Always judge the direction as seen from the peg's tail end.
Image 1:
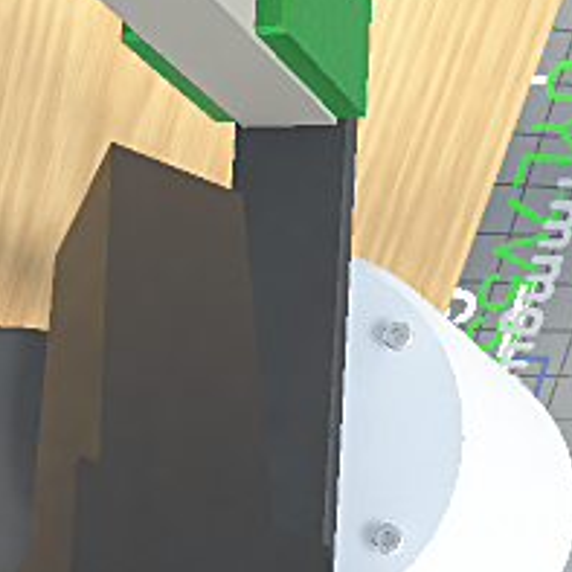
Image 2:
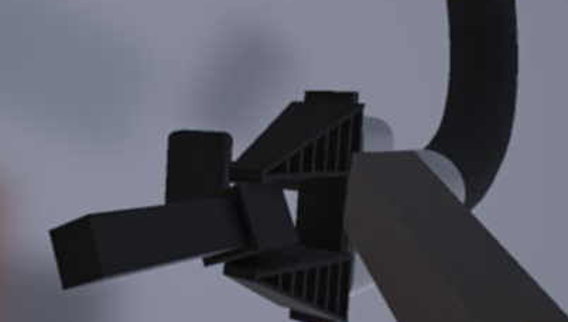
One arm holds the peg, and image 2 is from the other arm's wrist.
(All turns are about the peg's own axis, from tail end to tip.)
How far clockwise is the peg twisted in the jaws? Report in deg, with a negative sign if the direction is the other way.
24.1
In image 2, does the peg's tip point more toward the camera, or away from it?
toward
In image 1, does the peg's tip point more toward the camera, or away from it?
away
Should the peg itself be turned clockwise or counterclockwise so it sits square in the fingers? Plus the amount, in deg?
counterclockwise, 24.1°
